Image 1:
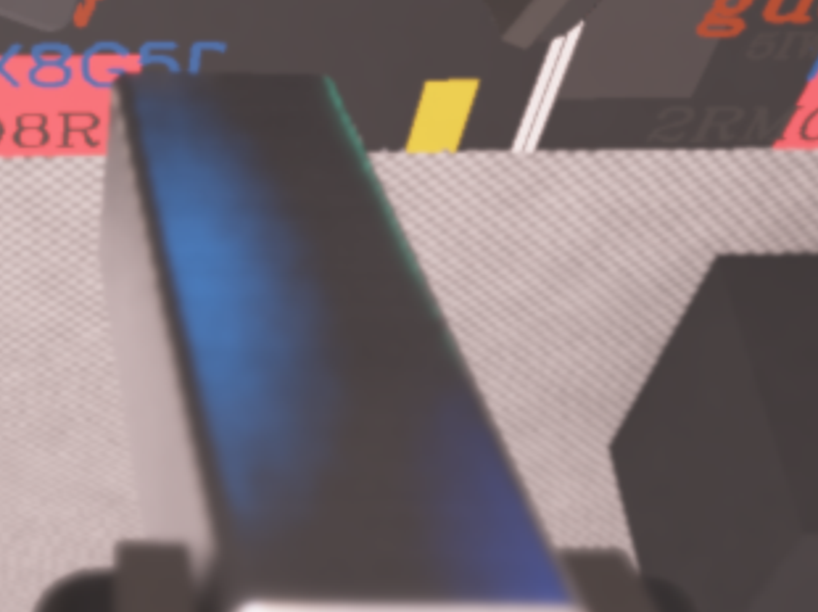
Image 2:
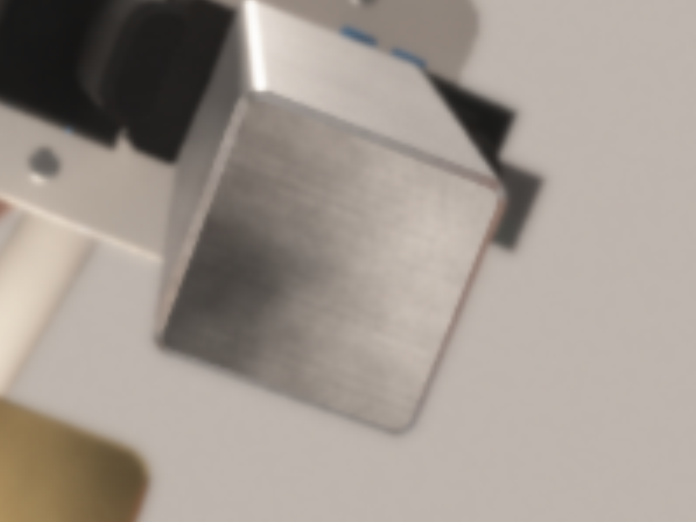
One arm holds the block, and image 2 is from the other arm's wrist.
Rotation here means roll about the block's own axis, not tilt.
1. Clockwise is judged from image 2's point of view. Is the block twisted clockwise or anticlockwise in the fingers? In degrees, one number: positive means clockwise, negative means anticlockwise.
-3
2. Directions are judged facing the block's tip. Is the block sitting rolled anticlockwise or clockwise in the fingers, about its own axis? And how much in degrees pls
3° anticlockwise
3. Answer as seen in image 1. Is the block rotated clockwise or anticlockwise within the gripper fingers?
Clockwise
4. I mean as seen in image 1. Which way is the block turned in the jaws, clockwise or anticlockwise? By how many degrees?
3° clockwise
